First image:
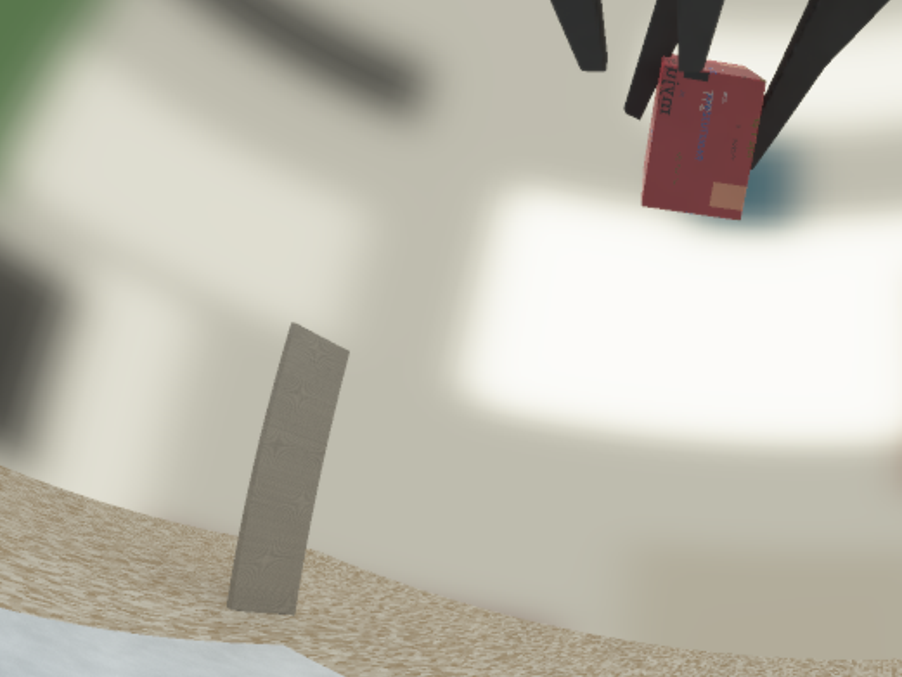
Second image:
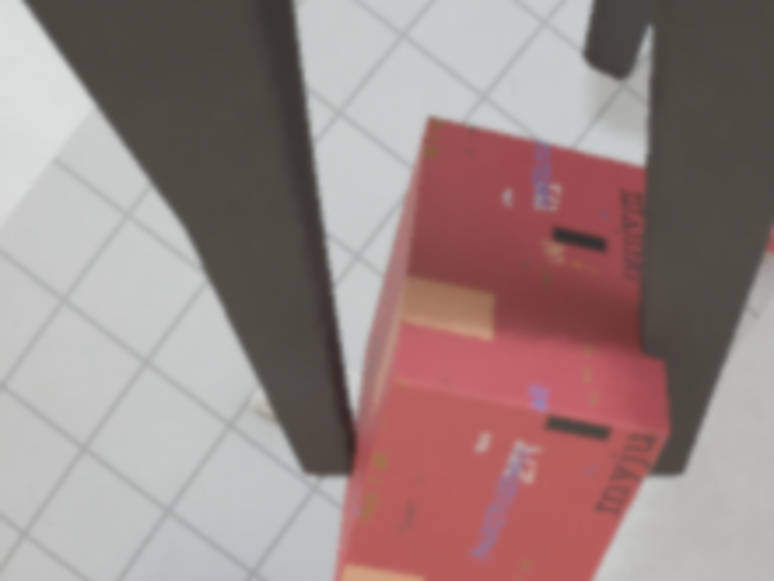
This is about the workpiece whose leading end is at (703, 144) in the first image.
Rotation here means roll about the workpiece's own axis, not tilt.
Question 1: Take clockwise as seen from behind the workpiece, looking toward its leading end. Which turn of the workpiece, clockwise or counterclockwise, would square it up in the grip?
counterclockwise
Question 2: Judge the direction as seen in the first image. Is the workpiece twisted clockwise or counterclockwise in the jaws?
counterclockwise
